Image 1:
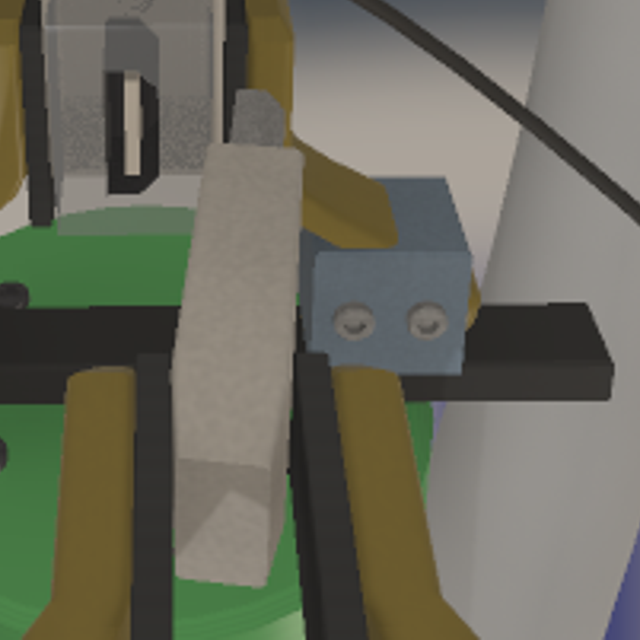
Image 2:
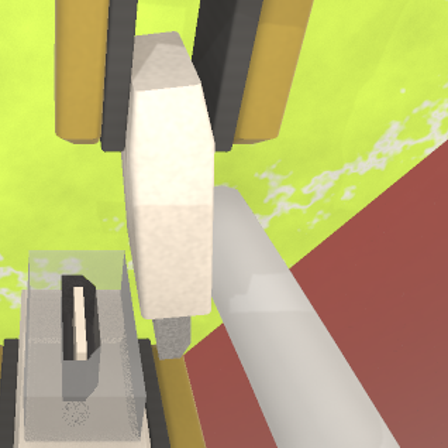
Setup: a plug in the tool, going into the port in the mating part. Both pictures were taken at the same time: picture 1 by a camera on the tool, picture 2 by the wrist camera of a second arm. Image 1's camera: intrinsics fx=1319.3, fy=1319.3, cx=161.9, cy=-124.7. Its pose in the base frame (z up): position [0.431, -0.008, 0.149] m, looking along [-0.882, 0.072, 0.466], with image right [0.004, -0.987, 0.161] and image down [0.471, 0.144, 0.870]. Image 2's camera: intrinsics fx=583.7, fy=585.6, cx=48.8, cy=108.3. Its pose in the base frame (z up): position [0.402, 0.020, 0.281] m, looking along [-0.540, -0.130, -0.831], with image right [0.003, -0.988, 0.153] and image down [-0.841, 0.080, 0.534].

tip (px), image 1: (259, 149)
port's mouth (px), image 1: (131, 134)
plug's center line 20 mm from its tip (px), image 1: (243, 306)
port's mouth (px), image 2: (80, 314)
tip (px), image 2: (167, 314)
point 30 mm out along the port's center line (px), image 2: (87, 138)
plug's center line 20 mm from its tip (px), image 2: (163, 205)
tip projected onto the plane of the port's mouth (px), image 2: (166, 319)
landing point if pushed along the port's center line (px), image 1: (259, 141)

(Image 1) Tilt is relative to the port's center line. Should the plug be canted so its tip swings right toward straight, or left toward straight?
Left

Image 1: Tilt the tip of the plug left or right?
Left

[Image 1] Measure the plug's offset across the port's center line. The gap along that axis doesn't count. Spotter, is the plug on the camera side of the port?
No

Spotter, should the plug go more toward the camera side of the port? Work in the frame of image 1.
Yes

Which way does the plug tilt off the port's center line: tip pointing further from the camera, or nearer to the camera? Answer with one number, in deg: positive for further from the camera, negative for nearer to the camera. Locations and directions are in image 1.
0
